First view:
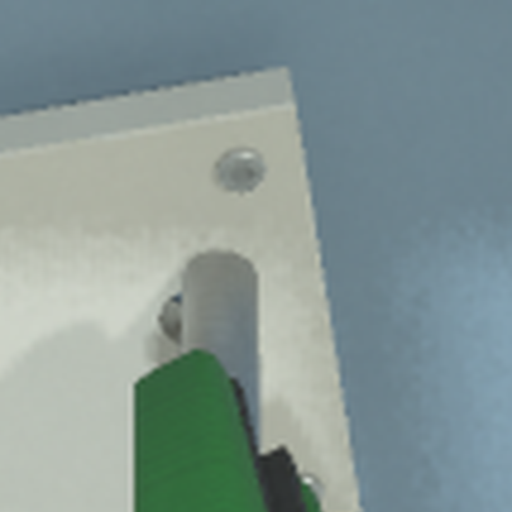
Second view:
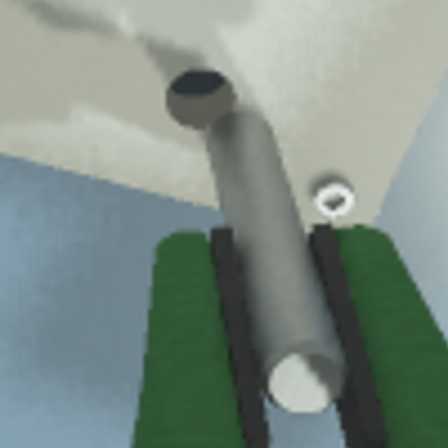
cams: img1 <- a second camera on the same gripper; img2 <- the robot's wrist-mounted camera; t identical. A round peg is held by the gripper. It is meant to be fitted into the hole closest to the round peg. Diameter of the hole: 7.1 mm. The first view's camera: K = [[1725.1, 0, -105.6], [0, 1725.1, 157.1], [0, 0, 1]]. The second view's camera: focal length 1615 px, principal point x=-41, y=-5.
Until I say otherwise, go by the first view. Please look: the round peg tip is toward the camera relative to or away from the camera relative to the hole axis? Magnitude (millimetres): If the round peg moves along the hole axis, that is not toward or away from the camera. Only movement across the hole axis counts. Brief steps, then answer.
The first view: tip at x=220, y=274, hole at x=196, y=318
The second view: tip at x=239, y=138, hole at x=200, y=99
Let g be the gap along the axis, d the offset away from the first view's camera, and s the offset to the right in the first view
s ≈ 2.6 mm
In the first view it looks -3.9 mm out along the axis: 0.64 g + 0.76 d - 0.01 s = -3.9
In the second view it looks 4.5 mm out along the axis: 0.52 g - 0.46 d + 0.72 s = 4.5
Solving: g = 0.3 mm, d = -5.4 mm
Final answer: Toward, 5.4 mm

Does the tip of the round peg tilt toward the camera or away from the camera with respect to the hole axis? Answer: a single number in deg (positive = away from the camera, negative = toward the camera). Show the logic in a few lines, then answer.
If it were straight, the round peg would be seen about 39° from end-on
It's seen about 40° from end-on
Its back end leans 40 - 39 = 1° away from the camera, so its tip points toward the camera
Final answer: -1

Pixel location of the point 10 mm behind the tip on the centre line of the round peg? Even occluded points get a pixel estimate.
x=219, y=347

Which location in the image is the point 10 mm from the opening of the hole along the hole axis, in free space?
x=203, y=389

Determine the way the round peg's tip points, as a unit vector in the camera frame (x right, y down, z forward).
[0.15, -0.59, 0.79]

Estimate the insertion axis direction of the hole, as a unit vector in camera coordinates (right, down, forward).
[0.08, -0.57, 0.82]

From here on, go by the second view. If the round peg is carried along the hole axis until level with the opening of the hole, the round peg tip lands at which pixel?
x=239, y=136

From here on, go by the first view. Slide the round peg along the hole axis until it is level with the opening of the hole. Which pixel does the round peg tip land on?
x=219, y=271

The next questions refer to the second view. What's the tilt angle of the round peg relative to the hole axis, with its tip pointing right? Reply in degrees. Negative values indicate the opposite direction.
-1

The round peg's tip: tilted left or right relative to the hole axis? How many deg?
Left, 1°

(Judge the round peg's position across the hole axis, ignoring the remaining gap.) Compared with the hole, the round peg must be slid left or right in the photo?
Left
